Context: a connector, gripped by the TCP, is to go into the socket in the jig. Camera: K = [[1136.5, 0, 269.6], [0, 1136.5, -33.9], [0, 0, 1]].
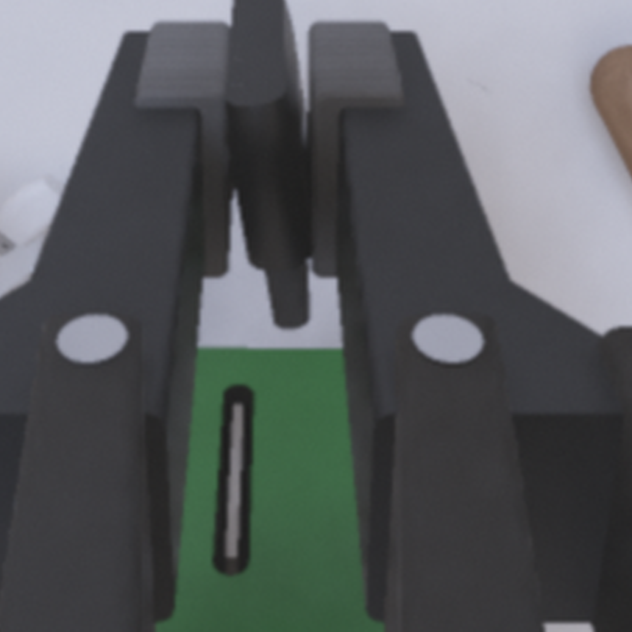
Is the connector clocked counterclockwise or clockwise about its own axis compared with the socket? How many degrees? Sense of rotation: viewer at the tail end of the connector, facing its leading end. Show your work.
Across its leading end, its midline runs from [272, 244] to [307, 240]
Matched to the socket, that would run from [272, 244] to [307, 240]
So it's rolled about 0°
=> 0°

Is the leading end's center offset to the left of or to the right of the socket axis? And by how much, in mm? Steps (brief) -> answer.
Leading end at [290, 242], socket at [235, 470]
Gap along the axis ≈ 34.7 mm
Pushed straight in, it lands at [288, 470]
Its miss has a component of 53.1 px right
Scale that way ≈ 7.86 px/mm
Offset = 53.1 / 7.86 = 6.8 mm
=> 6.8 mm right

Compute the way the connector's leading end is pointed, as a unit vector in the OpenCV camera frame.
[0.14, 0.91, 0.38]

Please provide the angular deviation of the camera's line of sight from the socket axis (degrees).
44
